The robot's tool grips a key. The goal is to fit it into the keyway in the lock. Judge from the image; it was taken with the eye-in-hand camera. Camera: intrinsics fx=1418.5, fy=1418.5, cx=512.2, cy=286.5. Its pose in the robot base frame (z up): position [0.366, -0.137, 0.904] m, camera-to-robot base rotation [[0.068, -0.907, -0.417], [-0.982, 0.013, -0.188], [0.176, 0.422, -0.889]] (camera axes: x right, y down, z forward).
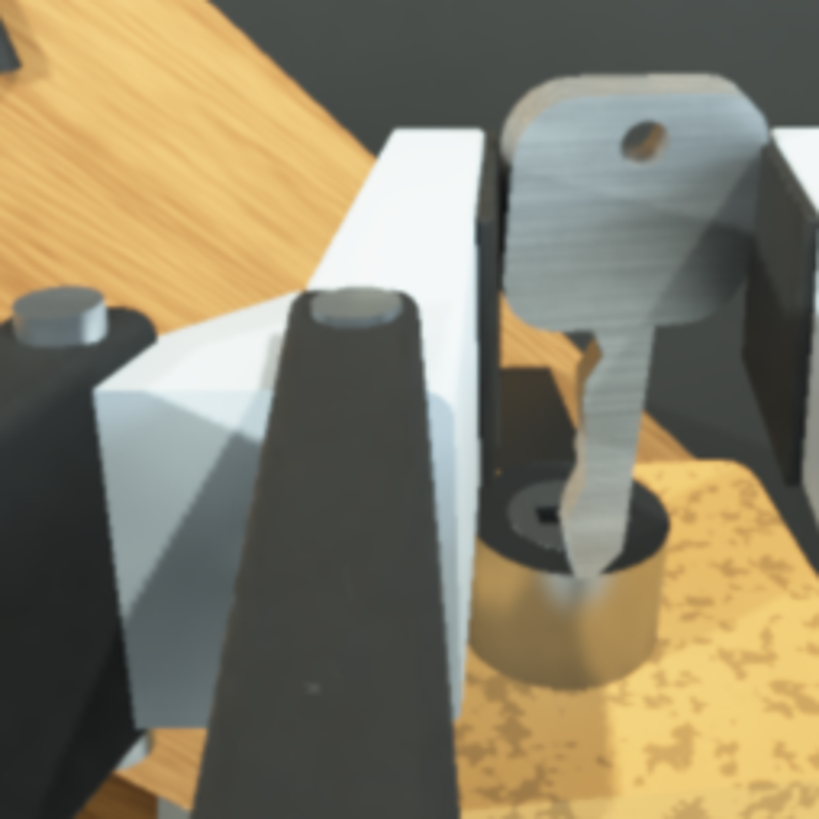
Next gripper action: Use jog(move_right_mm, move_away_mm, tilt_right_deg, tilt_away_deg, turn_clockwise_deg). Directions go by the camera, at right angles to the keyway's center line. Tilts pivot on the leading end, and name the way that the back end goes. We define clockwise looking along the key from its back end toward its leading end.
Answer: jog(-1.8, 10.0, -1, 6, 4)
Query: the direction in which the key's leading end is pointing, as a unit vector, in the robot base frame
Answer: [-0.99, -0.01, -0.10]
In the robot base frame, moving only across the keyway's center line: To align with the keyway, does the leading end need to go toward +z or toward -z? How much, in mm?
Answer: 10 mm -z
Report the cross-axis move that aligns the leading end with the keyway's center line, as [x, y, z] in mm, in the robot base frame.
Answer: [0.0, -0.9, -10.1]
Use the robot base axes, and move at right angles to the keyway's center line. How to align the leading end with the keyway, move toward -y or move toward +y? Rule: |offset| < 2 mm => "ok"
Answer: ok
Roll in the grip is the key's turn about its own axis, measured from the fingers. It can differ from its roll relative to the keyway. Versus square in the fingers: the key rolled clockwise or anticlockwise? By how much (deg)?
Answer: 14° anticlockwise
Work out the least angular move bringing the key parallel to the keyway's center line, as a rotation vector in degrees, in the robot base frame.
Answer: [0, 6, 0]
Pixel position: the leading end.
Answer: x=582, y=568
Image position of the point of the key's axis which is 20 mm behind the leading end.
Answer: x=604, y=393
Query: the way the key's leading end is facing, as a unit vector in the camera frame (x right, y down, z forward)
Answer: [-0.07, 0.86, 0.51]
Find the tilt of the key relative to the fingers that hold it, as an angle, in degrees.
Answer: 81
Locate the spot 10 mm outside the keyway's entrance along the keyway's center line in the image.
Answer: x=576, y=428
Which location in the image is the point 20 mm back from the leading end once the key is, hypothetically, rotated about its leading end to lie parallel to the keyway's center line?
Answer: x=599, y=380
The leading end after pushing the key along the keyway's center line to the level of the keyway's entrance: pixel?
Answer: x=581, y=575
